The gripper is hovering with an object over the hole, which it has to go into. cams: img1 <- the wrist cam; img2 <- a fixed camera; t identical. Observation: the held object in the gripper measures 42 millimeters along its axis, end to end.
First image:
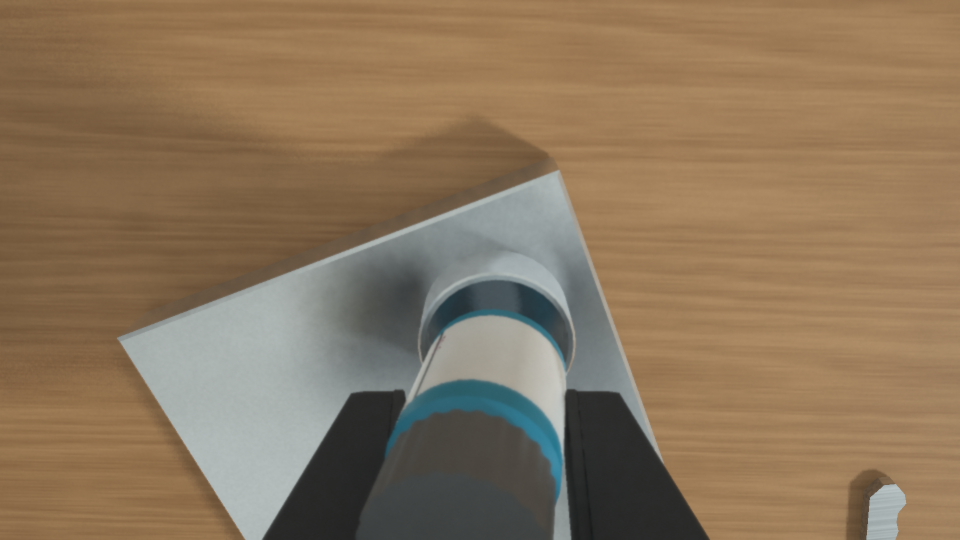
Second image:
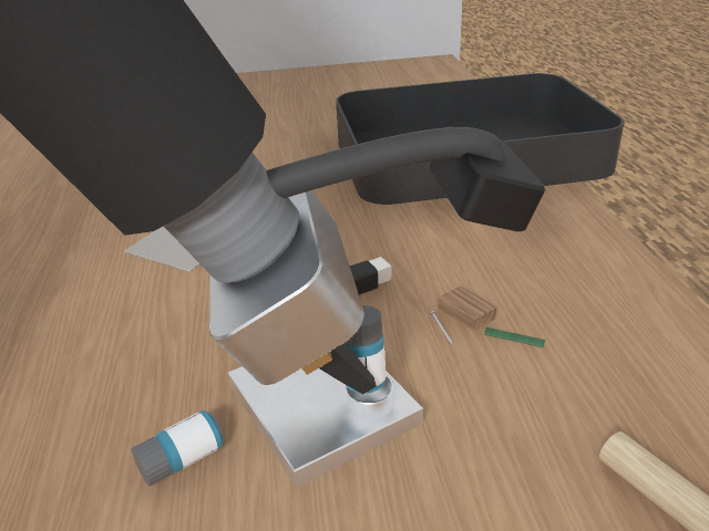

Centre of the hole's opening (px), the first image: (496, 346)
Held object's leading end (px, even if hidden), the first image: (497, 367)
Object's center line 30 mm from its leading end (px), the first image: (469, 482)
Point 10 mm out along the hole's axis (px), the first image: (497, 376)
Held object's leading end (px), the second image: (365, 383)
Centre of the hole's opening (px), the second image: (369, 386)
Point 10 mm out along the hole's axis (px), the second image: (369, 372)
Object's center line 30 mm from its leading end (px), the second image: (361, 335)
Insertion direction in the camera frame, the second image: [0.04, 0.84, 0.55]
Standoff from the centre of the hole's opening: 2.9 mm
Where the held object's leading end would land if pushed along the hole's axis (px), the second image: (365, 386)
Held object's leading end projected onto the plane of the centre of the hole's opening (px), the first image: (496, 359)

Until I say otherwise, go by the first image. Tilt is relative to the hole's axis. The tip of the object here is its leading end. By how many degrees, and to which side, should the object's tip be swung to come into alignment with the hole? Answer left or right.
8 degrees, left

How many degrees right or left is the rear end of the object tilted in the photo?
8° left.

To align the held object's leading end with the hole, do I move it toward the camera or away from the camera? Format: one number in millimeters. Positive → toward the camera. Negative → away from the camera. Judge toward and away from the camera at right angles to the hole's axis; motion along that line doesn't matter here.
2.3

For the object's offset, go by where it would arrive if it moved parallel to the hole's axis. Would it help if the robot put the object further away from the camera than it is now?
No

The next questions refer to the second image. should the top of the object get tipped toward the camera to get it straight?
yes

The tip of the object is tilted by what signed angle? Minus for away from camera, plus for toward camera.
+7°

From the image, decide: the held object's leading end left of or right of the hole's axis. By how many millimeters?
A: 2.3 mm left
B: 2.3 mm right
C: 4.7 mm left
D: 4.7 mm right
A

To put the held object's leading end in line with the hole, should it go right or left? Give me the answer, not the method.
Right
